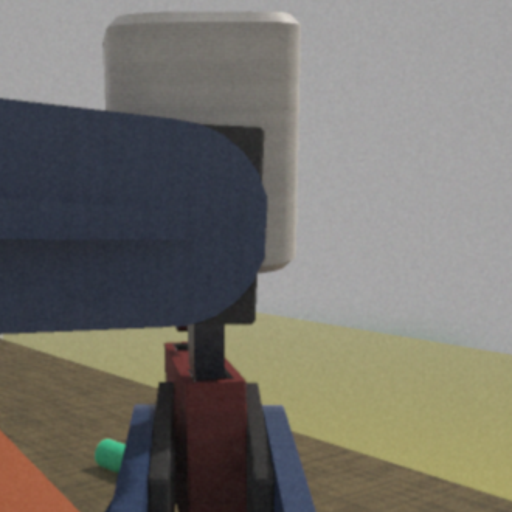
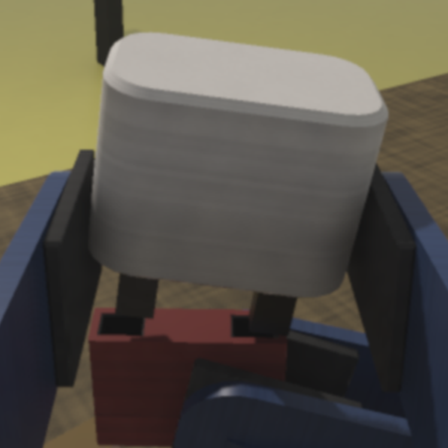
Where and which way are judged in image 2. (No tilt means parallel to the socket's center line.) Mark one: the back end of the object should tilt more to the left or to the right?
left

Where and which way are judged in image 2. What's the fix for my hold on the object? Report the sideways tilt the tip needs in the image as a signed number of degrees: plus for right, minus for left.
8°

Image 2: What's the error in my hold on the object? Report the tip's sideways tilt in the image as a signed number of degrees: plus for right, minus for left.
-8°

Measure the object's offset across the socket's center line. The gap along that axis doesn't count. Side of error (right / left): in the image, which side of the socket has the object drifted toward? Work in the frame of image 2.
Right

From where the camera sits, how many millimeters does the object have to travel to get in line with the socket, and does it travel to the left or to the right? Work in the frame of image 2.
2.3 mm, to the left

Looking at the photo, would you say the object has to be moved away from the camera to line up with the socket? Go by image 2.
Yes
